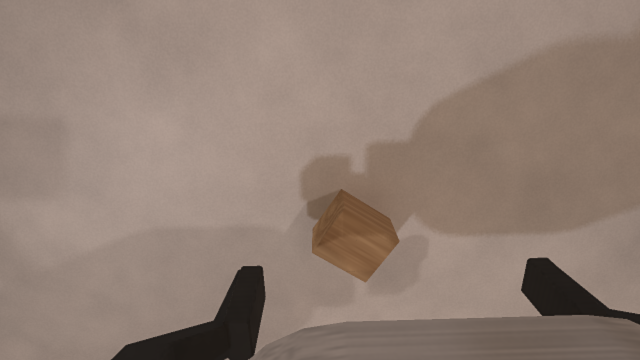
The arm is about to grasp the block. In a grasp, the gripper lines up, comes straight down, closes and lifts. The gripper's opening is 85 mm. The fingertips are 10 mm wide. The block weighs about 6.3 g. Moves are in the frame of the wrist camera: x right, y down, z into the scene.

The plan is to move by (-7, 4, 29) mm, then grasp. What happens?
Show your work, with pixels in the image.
Open fingertips: (259, 272) and (467, 266)
Their height above the table: 12 mm
Way in: clear.
The fingers overlap it by 7 mm from their tips.
They meet a corner or a slope.
That's too steep for friction to hold.
Answer: It slips out as the fingers close.
